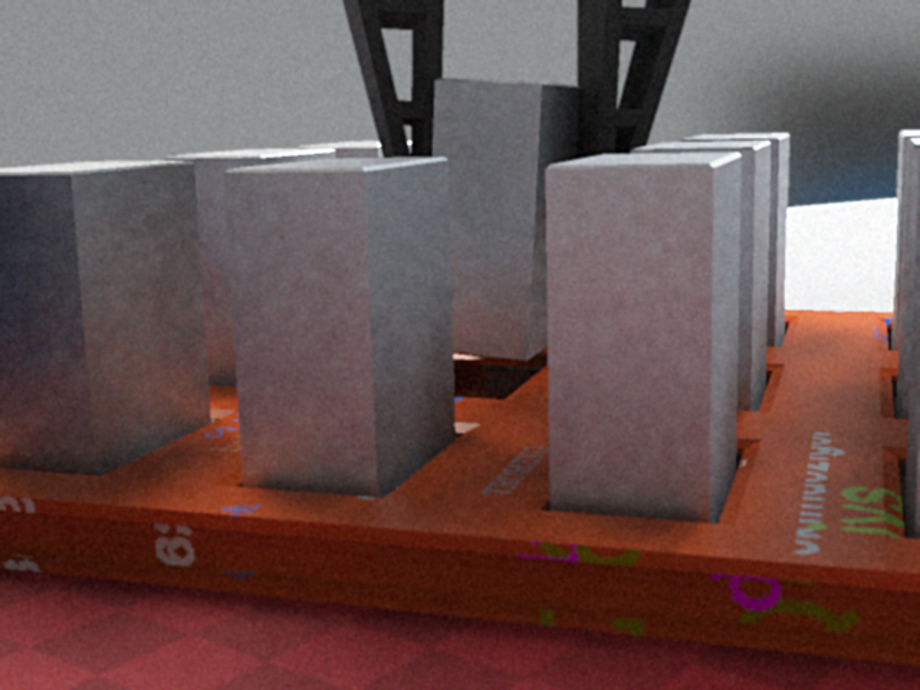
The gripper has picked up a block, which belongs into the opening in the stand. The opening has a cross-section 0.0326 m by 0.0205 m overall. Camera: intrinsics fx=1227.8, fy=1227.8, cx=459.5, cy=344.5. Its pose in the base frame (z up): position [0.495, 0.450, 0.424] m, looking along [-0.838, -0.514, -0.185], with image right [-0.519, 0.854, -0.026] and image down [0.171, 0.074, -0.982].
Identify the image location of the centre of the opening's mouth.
(471, 373)

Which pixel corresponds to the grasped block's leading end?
(501, 342)

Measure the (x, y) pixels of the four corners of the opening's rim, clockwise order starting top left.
(383, 390), (446, 353), (550, 357), (501, 396)

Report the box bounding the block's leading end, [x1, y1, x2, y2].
[428, 325, 566, 361]

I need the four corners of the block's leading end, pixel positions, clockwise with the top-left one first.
(428, 351), (479, 325), (566, 333), (525, 361)

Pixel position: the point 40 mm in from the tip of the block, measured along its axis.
(511, 120)

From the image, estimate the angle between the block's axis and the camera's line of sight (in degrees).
79°

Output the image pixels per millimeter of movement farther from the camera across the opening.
1.2

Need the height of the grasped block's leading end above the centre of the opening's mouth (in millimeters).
4 mm

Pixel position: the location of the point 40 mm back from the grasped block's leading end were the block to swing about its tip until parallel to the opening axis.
(496, 120)

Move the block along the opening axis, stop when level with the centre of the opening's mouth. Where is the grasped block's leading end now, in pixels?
(501, 361)

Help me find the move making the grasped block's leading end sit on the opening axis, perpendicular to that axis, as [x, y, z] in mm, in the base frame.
[11.4, 0.4, 0.0]

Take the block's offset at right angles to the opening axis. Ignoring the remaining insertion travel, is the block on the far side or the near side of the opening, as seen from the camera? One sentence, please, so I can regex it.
It is on the far side.

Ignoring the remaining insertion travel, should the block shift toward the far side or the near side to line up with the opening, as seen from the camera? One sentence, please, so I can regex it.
It should shift toward the near side.

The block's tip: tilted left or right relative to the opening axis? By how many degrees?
left, 4°

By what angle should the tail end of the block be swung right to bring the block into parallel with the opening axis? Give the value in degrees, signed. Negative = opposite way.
-4

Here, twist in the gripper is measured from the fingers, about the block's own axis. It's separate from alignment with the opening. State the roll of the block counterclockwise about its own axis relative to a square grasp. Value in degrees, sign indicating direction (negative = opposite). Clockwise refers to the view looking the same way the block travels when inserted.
-29

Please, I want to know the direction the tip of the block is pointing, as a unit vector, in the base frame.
[0.03, -0.06, -1.00]

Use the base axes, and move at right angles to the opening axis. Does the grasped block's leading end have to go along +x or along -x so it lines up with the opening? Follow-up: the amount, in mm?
+x, 11 mm

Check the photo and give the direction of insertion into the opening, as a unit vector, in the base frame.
[0.00, 0.00, -1.00]

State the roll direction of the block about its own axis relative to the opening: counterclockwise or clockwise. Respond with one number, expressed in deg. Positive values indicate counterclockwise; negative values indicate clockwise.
0

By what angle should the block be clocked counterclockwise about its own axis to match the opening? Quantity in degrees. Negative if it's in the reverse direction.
0

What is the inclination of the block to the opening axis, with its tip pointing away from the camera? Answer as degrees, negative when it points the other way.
0

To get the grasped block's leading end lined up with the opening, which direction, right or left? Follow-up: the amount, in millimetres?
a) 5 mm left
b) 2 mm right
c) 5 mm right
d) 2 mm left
a

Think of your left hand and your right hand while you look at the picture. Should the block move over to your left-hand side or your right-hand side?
It should move over to the left-hand side.
